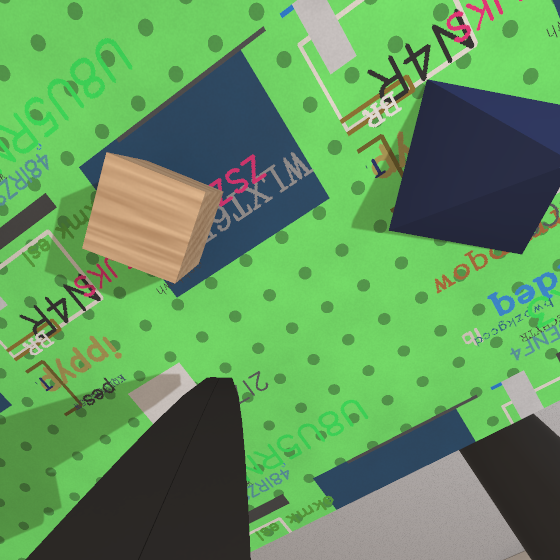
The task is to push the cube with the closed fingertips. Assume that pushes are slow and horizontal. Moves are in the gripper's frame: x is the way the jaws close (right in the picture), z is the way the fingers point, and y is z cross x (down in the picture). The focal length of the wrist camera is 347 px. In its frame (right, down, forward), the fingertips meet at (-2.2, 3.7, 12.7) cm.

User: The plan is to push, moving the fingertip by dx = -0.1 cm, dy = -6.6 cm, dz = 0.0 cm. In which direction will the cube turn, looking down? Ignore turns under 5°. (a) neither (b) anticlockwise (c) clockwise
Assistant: b

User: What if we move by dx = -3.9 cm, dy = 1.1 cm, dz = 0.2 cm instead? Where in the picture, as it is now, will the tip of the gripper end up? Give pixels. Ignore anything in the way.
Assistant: (119, 403)
